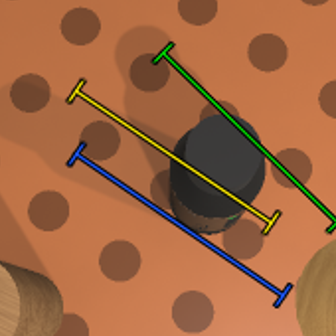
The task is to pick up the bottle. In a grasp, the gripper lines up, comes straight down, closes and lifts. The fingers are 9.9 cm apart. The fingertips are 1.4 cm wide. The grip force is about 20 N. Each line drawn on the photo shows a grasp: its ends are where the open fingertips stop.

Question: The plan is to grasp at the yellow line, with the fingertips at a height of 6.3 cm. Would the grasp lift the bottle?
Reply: Yes.
